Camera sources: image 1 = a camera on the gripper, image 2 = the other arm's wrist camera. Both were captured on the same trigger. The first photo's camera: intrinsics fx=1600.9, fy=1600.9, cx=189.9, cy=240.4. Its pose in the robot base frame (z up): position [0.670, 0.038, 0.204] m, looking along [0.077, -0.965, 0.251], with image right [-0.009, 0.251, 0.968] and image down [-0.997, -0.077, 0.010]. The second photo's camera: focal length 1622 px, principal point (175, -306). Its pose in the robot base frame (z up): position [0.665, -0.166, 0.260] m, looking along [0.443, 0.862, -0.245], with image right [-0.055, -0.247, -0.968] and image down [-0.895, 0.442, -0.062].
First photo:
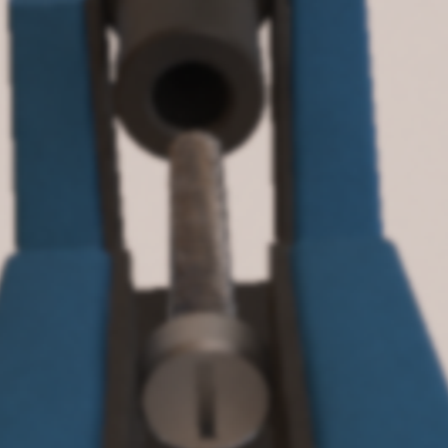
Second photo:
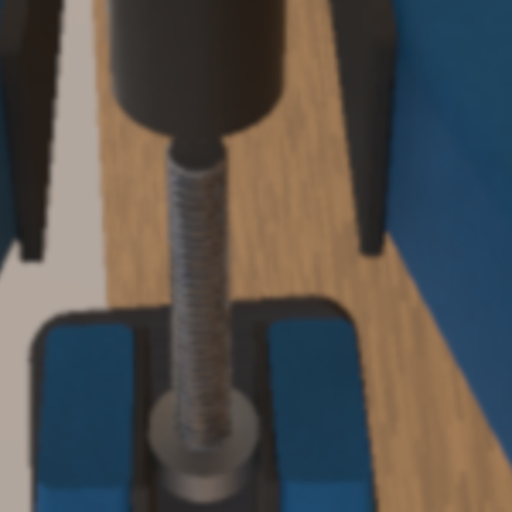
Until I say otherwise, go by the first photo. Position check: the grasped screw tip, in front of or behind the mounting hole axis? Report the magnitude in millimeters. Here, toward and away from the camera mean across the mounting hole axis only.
Behind, 3.1 mm
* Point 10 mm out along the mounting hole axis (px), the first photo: (193, 166)
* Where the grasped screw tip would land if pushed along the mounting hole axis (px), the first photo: (195, 138)
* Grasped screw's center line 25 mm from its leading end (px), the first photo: (204, 363)
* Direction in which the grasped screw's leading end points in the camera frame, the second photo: [-0.02, -0.88, -0.48]
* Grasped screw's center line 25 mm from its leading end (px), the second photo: (203, 421)
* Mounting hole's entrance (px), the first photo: (190, 99)
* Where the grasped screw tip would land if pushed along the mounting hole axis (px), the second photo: (195, 118)
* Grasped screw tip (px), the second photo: (196, 150)
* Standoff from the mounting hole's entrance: 2.6 mm
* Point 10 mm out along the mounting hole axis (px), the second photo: (200, 200)
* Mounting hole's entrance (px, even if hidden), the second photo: (198, 82)
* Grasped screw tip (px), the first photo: (195, 156)

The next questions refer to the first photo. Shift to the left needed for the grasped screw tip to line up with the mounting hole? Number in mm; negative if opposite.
0.2

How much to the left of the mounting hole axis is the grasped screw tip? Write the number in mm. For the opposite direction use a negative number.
-0.2

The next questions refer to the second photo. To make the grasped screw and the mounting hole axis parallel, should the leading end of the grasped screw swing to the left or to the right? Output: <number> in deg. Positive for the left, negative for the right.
0
